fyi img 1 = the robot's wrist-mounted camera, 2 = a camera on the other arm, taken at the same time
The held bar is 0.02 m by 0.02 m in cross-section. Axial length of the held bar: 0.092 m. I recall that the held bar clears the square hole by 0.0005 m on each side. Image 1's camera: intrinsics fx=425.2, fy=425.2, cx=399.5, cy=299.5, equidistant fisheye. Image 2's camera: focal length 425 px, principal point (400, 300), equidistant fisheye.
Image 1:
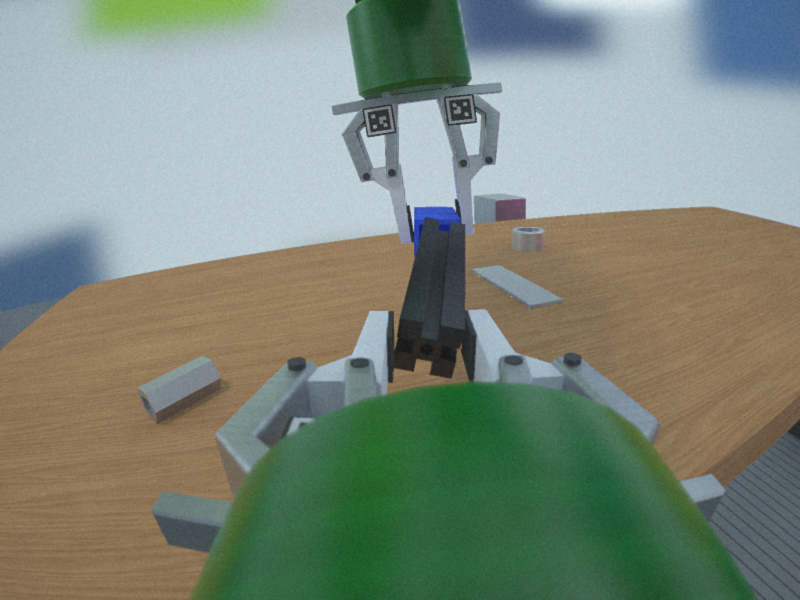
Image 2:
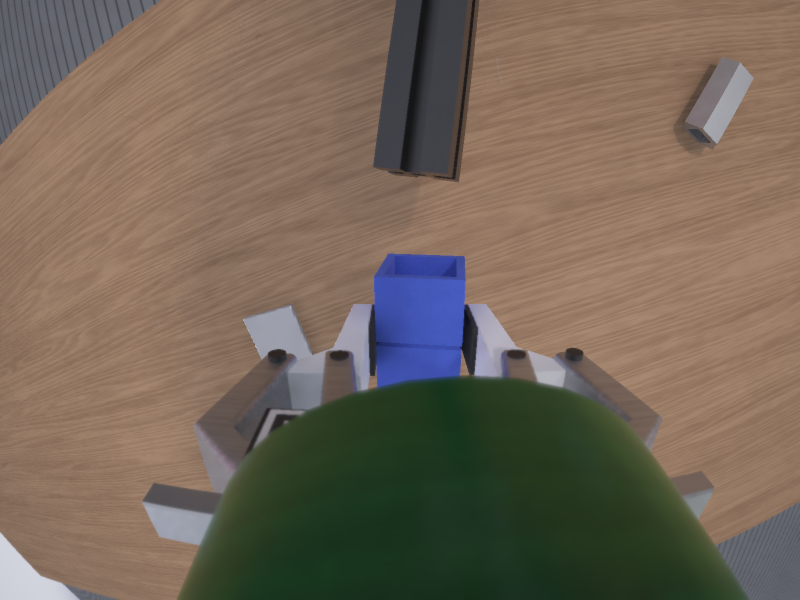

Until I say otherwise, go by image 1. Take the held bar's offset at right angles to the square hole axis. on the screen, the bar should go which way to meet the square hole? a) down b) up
a
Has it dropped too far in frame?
No
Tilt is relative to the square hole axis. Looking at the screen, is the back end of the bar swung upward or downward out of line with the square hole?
downward
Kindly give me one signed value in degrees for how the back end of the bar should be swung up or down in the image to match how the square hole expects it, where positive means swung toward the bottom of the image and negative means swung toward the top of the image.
-10°
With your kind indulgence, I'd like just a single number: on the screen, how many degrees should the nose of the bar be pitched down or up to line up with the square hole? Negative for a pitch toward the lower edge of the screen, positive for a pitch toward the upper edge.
-10°
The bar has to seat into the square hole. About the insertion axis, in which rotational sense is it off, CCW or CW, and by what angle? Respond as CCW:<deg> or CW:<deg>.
CW:9
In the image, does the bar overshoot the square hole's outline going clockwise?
Yes.
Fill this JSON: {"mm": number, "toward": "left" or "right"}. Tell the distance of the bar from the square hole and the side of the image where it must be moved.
{"mm": 1, "toward": "left"}
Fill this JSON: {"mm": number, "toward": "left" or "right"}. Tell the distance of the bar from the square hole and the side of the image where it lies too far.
{"mm": 1, "toward": "right"}
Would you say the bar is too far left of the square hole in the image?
No
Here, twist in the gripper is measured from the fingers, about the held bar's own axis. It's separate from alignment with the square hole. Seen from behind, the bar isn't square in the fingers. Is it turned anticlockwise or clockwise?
clockwise
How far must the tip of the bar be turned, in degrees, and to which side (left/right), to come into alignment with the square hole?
6 degrees, left
